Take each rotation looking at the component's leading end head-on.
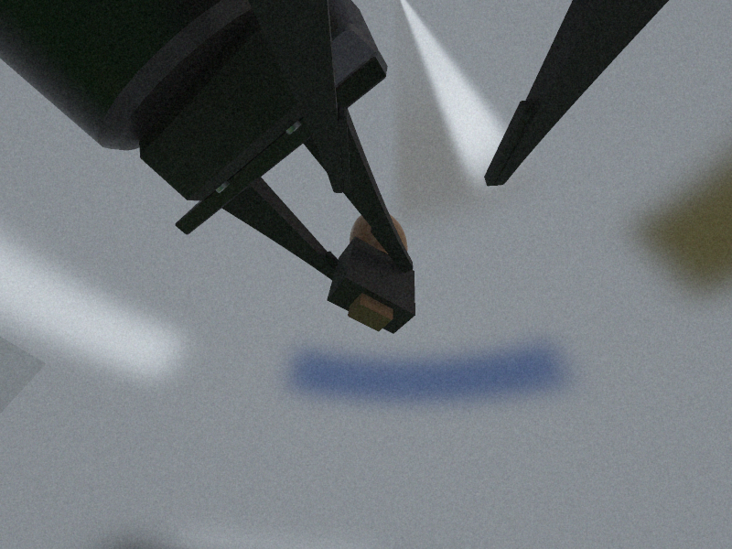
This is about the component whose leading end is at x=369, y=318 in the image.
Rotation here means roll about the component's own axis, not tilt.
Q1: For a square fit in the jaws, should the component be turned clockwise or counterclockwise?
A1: Clockwise

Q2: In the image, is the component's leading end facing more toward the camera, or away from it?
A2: Toward

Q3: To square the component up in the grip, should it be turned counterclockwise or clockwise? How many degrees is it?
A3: Clockwise, 22°
